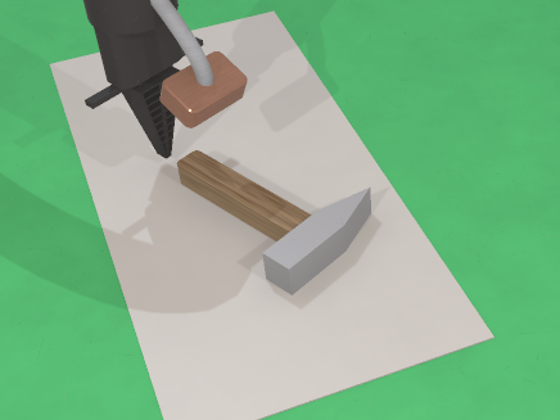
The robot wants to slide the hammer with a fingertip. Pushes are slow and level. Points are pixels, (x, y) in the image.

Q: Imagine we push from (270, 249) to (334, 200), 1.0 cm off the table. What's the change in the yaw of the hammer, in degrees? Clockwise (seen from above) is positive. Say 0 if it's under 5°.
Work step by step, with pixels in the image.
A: In the image, it goes mostly right.
The center of mass is at (310, 239).
The push's line passes above the center of mass.
Pushing right, above the center of mass, turns it clockwise.
Answer: 56
